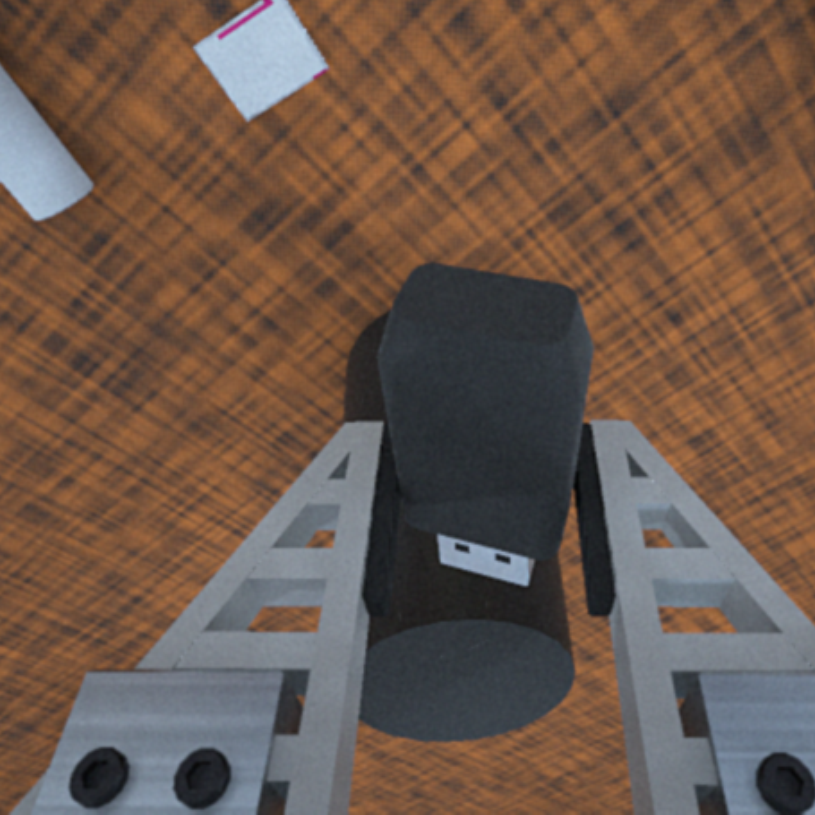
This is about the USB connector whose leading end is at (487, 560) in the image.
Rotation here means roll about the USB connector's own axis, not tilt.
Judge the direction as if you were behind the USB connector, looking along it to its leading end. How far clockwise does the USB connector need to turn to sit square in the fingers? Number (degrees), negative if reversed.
-16

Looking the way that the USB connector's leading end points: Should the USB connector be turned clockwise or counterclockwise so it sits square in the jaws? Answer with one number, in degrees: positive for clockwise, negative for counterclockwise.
-16

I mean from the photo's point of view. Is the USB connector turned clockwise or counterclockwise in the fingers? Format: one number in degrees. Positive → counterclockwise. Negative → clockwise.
-16

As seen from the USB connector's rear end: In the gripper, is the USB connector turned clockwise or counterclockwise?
Clockwise

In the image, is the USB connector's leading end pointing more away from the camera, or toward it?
Away
